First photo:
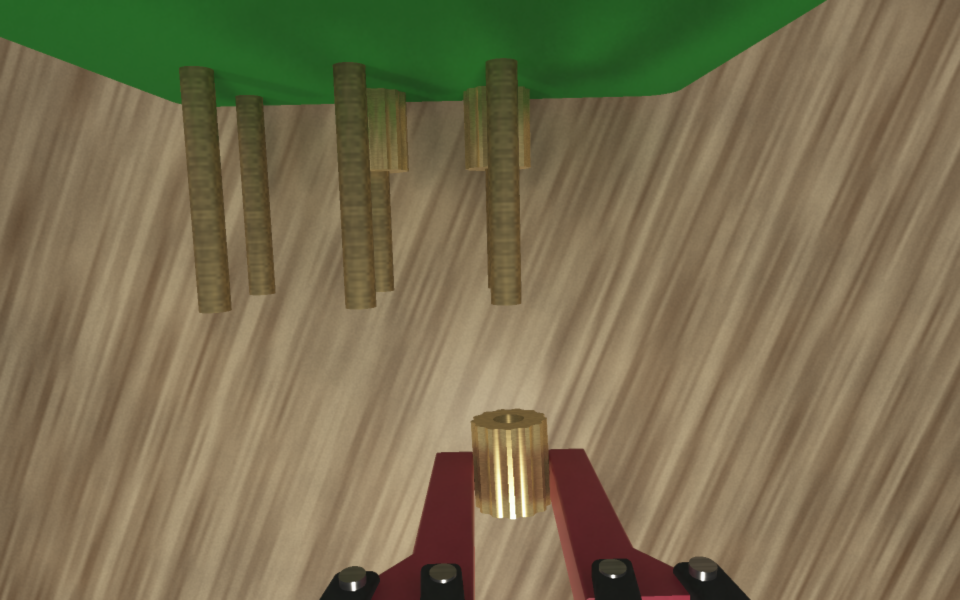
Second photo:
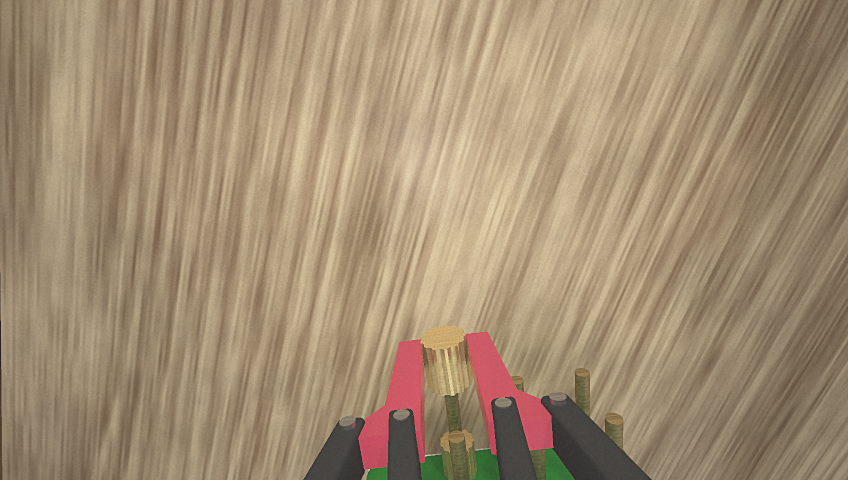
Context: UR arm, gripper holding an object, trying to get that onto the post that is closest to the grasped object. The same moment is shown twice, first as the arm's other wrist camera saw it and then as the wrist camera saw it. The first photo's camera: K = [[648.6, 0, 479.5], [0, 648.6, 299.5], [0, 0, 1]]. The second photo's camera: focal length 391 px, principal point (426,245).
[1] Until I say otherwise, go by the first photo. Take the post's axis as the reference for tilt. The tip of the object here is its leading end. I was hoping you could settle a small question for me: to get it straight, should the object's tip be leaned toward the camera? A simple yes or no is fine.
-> Yes
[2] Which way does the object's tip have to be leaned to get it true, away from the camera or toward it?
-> Toward
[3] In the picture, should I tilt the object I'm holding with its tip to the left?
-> No
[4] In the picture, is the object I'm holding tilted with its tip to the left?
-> Yes
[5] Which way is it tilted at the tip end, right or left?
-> left
